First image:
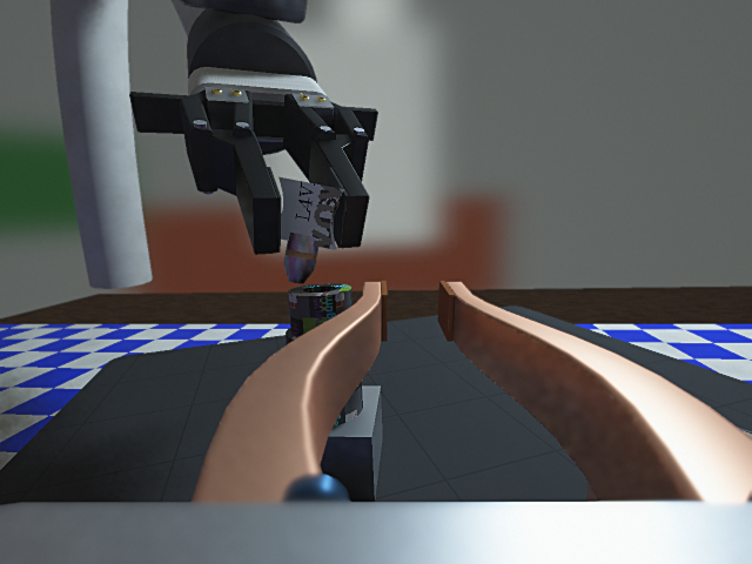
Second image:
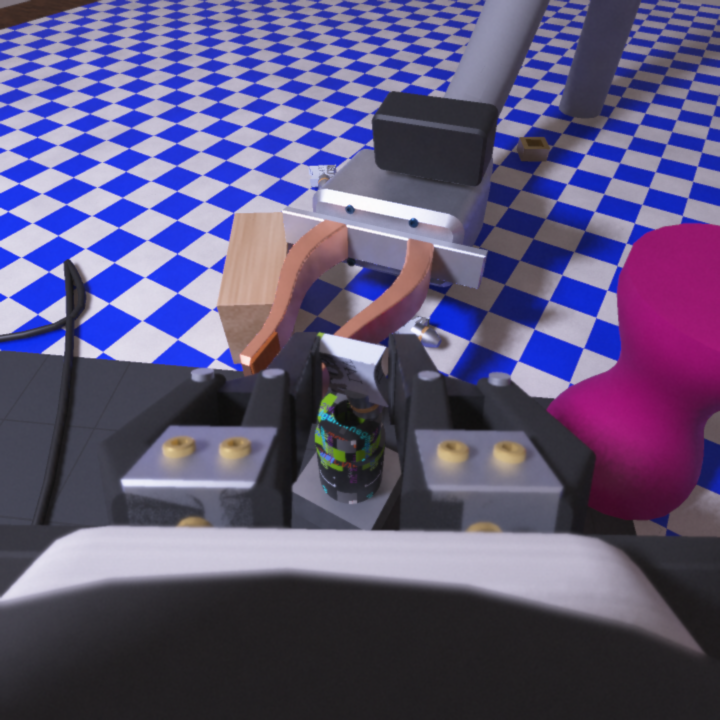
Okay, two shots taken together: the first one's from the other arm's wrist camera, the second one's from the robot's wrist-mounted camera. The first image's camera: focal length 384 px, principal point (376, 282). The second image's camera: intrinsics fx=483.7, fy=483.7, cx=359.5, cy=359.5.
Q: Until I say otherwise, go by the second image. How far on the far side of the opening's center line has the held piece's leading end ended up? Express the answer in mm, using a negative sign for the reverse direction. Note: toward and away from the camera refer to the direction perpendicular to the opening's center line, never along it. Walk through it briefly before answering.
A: The second image: lower end at (372, 414), opening at (349, 412)
The first image: lower end at (296, 282), opening at (320, 289)
Let g be the gap along the axis, d the offset away from the second image's camera, and s the offset to the right in the second image
s ≈ 7.7 mm
In the second image it looks -0.6 mm out along the axis: 0.56 g + 0.83 d - 0.03 s = -0.6
In the first image it looks 3.1 mm out along the axis: 0.98 g - 0.18 d - 0.05 s = 3.1
Solving: g = 3.1 mm, d = -2.5 mm
=> -2.5
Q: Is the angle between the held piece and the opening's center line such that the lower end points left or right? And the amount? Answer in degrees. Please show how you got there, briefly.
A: Lower end at (372, 414)
30 mm back along its center line: (349, 358)
If it were straight, that would be at (374, 357)
The difference has a component of 24.8 px left
At about 3.36 px/mm, that's 24.8 / 3.36 = 7.4 mm
Its top leans asin(7.4 / 30) = 14° that way, so its lower end points right
=> Right, 14 degrees
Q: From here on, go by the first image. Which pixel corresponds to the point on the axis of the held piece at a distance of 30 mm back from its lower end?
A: (311, 197)
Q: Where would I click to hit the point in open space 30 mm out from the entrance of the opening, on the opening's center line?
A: (314, 203)
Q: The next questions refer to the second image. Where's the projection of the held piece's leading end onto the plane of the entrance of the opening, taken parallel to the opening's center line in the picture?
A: (371, 419)
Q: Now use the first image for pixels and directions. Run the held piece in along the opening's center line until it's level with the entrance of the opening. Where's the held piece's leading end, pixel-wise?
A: (297, 290)
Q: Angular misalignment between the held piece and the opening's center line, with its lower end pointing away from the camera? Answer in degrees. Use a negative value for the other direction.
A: -2
